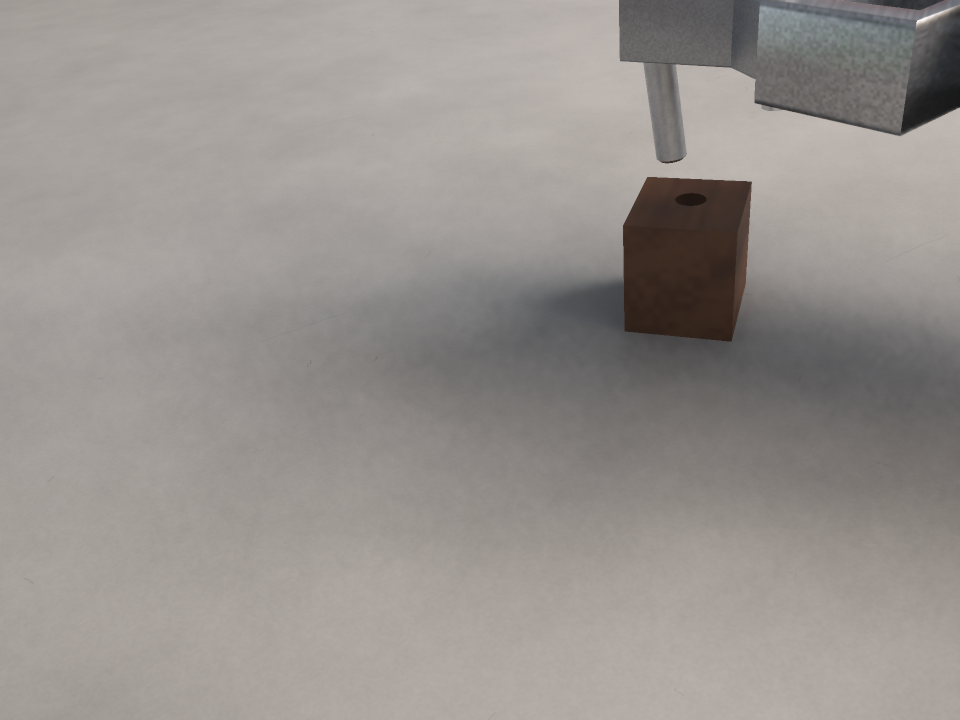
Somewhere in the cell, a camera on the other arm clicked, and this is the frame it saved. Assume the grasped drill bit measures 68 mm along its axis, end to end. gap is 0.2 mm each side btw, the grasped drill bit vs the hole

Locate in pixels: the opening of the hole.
[690, 199]
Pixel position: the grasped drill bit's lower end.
[671, 158]
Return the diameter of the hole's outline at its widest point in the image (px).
32 px
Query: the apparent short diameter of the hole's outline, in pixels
13 px
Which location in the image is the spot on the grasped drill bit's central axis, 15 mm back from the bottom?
[663, 95]
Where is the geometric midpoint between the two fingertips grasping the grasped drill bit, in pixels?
[632, 13]
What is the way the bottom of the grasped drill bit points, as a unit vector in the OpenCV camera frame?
[0.21, 0.86, 0.47]
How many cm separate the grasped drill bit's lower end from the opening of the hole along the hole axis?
1.2 cm
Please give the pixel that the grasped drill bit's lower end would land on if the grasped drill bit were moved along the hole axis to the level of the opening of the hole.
[671, 204]
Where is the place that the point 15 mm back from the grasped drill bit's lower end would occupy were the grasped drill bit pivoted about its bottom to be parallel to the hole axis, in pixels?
[672, 95]
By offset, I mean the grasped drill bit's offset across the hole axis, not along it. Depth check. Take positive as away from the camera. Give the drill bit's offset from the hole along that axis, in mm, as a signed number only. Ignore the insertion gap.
-3
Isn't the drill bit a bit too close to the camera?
Yes
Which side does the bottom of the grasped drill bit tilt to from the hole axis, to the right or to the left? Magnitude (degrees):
Right, 8°
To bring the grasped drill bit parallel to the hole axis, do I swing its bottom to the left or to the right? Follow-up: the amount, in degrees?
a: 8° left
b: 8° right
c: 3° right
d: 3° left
a
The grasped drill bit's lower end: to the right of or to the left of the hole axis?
Left
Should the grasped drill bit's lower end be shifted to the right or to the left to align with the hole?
Right
